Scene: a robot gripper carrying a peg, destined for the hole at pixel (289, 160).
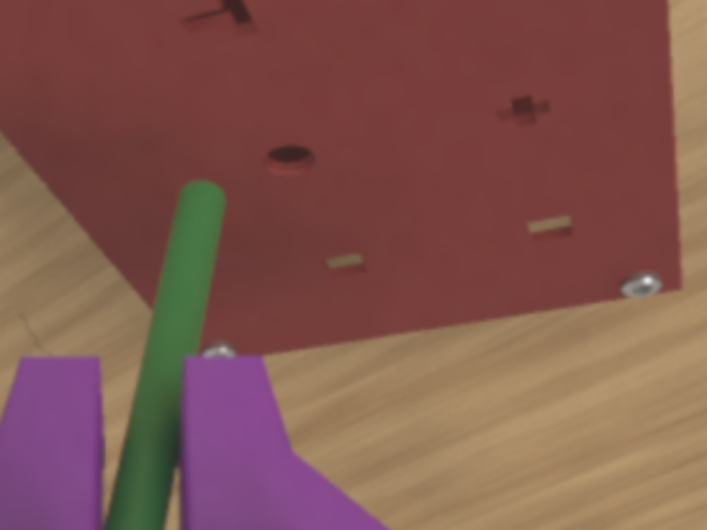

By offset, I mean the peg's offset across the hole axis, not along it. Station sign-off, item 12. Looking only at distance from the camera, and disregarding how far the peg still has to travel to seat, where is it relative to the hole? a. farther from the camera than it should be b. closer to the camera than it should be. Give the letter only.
b
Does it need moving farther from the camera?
Yes.
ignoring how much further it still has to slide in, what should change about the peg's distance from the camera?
make it farther
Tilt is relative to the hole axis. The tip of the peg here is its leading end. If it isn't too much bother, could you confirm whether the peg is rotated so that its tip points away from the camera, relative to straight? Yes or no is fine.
Yes
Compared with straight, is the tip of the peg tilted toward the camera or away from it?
The tip is tilted 20° away from the camera.
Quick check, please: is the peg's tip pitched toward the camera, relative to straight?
No
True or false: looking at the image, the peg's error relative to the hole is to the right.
False
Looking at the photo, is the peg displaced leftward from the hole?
Yes
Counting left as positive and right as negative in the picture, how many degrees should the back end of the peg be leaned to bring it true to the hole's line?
-7°
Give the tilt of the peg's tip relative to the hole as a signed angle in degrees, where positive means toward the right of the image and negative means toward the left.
+7°
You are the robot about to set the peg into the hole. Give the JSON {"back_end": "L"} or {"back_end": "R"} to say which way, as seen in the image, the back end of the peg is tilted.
{"back_end": "L"}
